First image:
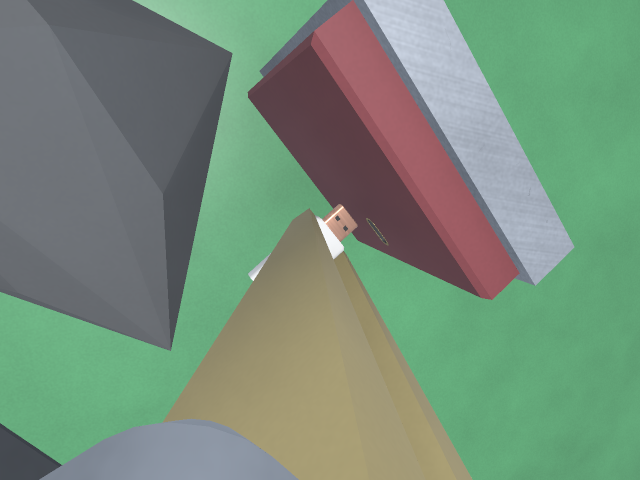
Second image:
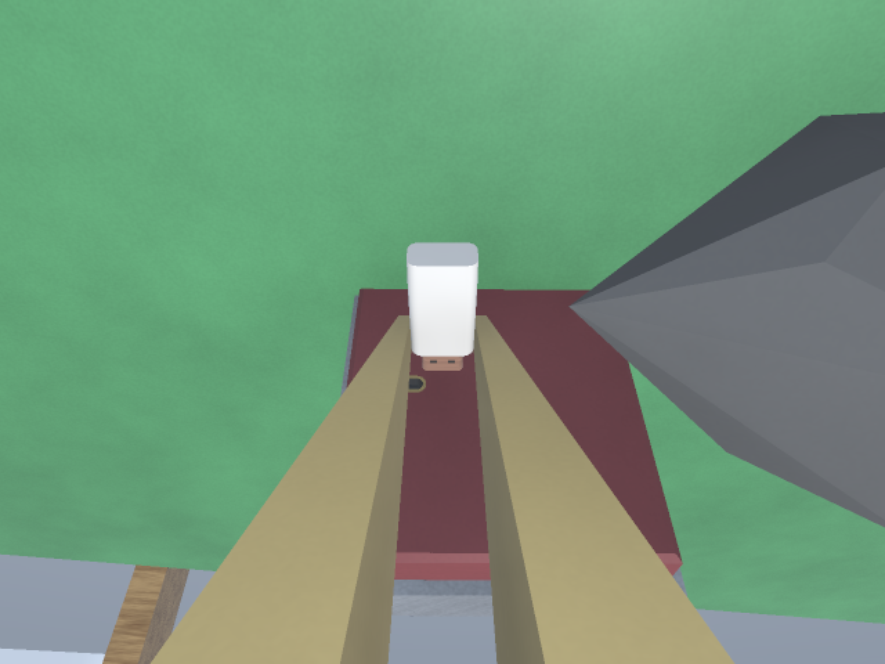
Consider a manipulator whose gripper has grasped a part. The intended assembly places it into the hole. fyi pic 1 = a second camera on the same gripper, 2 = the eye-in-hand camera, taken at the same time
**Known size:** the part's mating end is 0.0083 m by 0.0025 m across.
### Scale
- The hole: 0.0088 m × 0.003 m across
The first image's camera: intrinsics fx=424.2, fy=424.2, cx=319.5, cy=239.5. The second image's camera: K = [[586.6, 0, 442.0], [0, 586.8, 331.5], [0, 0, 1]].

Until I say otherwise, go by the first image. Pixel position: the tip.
[348, 214]

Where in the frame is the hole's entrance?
[377, 231]

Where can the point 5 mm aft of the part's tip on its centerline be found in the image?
[335, 226]

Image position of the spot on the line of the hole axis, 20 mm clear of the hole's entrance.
[323, 280]

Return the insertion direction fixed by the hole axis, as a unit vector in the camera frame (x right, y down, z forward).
[0.74, -0.66, 0.12]

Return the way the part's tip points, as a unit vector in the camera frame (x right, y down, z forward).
[0.74, -0.66, 0.12]

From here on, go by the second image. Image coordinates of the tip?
[442, 367]

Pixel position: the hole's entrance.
[402, 384]

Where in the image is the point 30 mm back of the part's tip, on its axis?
[442, 257]

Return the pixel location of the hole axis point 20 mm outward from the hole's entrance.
[397, 318]

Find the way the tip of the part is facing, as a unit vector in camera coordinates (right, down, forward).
[0.00, 0.67, 0.75]

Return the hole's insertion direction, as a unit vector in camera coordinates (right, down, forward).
[-0.01, 0.67, 0.75]

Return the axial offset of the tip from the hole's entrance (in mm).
3.0 mm

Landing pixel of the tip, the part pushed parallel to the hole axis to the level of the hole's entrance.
[442, 375]

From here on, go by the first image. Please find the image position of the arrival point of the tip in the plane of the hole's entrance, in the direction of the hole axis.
[357, 207]

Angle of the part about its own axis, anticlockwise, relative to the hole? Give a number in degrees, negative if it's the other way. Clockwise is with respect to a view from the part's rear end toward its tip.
0

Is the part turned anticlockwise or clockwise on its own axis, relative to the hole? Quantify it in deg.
0°
